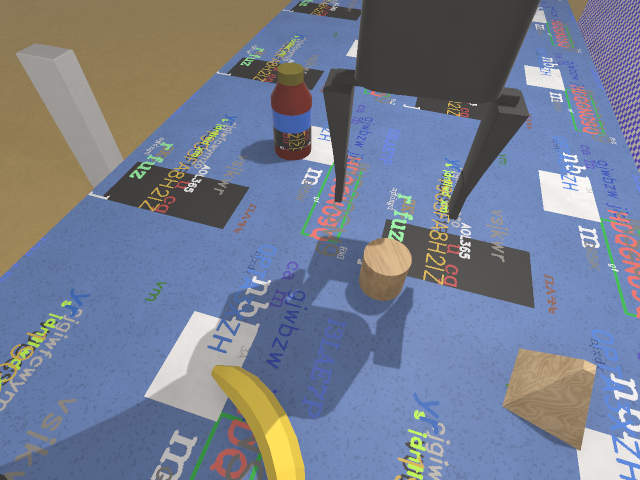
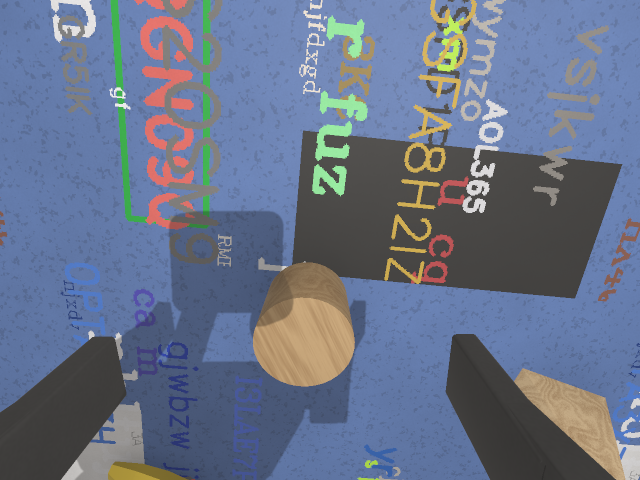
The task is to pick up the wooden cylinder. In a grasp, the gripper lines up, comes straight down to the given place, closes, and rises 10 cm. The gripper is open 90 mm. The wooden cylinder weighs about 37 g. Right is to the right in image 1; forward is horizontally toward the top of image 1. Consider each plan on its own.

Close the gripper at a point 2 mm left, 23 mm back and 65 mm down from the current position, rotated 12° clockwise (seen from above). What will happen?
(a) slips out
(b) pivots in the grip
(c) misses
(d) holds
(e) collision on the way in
d

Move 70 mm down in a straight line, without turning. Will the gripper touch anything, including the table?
No

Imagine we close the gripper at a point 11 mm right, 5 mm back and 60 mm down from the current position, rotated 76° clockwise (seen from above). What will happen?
It's held firmly, and lifts cleanly.

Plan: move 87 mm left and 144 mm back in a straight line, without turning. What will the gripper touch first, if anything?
Nothing

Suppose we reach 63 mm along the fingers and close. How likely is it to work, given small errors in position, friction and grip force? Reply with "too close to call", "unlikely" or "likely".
too close to call

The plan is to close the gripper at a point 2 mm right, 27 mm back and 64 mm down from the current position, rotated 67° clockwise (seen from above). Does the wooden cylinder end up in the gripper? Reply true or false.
true
